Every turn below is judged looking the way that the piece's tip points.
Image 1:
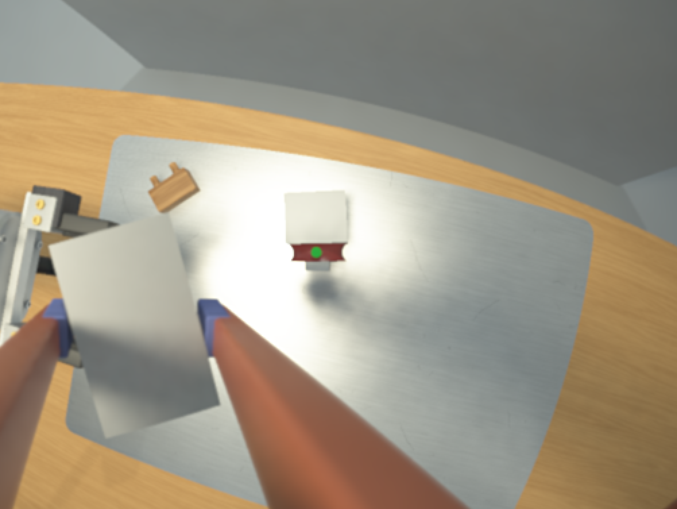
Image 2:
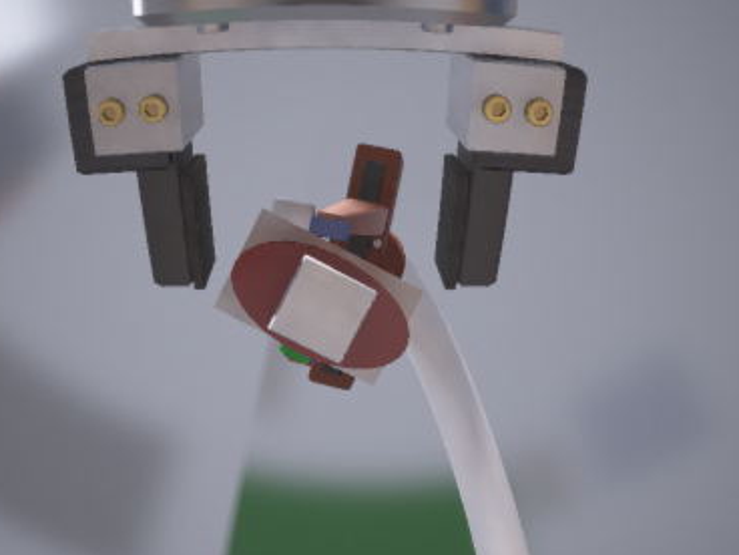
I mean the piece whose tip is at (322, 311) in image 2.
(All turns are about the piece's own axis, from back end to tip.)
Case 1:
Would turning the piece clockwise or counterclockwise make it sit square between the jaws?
clockwise

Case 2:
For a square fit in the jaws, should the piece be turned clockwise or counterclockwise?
clockwise
